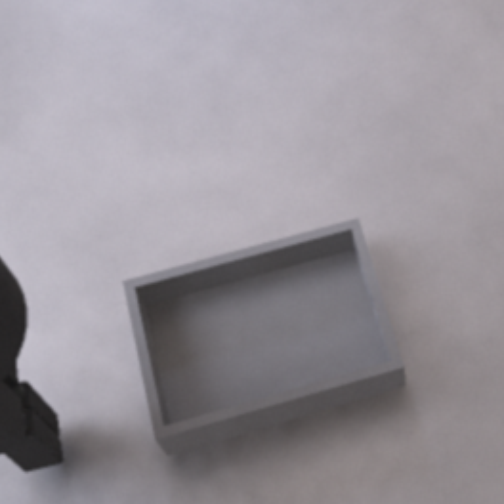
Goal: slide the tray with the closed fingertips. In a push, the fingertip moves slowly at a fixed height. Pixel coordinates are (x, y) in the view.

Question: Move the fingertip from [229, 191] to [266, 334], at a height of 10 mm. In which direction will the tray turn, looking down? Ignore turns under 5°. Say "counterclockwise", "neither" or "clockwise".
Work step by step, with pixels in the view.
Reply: In the view, it goes mostly down.
The center of mass is at [266, 337].
The push's line passes through the center of mass.
Pushing down, through the center of mass, slides it with almost no turn.
Answer: neither
